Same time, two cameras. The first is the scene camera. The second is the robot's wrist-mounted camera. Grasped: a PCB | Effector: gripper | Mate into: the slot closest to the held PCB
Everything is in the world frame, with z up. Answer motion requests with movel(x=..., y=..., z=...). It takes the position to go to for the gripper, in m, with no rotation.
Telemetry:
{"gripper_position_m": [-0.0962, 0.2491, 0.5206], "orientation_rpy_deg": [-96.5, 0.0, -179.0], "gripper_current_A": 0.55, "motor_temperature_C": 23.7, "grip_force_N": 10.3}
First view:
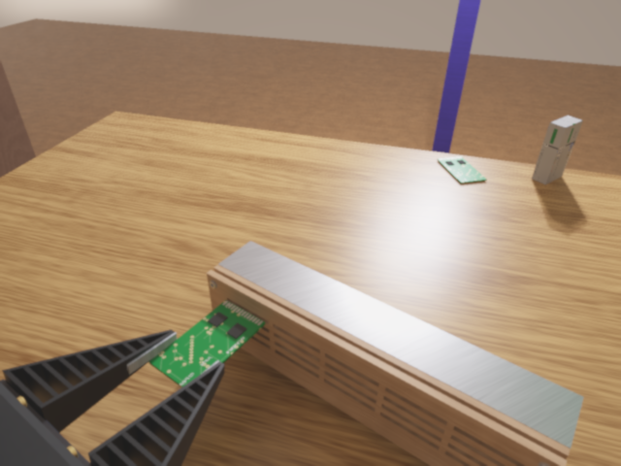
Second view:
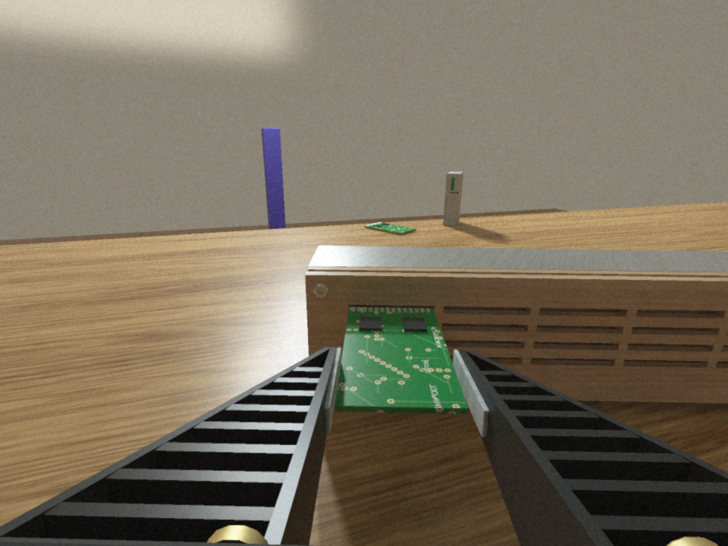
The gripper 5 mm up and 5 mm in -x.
movel(x=-0.1012, y=0.2491, z=0.5256)
